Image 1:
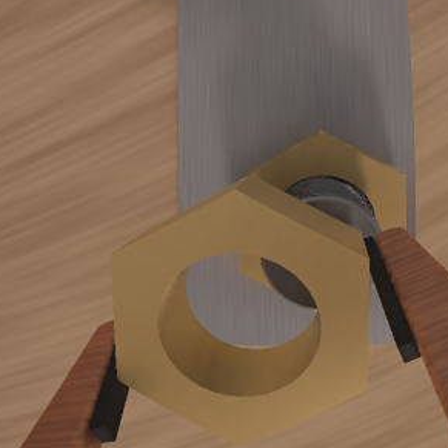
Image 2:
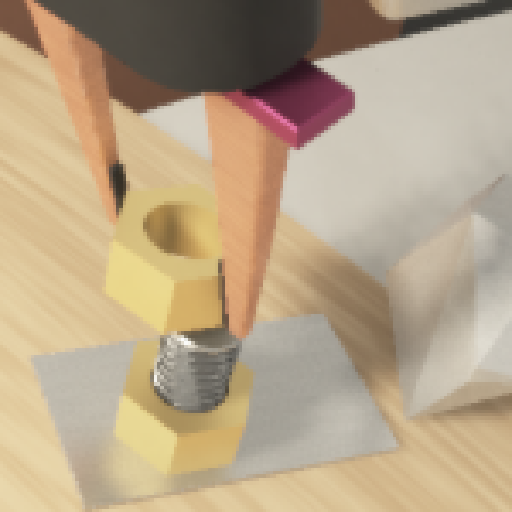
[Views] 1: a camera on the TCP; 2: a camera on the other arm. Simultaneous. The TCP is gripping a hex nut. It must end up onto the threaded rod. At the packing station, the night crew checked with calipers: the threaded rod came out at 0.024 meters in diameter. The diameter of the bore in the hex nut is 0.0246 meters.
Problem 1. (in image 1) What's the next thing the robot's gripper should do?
Move the hex nut 11.1 mm to the right and 8.0 mm toward the viewer. Then push it straight on.
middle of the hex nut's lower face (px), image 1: (253,289)
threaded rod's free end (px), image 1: (322,255)
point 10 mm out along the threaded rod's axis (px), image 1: (322,269)
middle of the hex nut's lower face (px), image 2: (175,282)
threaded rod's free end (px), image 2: (206,320)
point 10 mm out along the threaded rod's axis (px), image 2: (212,295)
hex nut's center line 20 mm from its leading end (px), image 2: (187,231)
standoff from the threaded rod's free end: 4.1 mm
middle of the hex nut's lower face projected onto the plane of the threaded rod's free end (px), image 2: (173,292)
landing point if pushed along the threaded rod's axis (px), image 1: (255,283)
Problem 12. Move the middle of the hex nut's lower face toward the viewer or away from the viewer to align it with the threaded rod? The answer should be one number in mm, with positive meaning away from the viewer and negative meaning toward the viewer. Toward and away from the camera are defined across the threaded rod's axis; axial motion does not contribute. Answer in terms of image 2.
-7.8
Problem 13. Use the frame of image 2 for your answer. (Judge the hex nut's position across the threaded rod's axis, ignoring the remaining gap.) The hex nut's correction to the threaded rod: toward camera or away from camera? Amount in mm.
Toward camera, 7.8 mm.
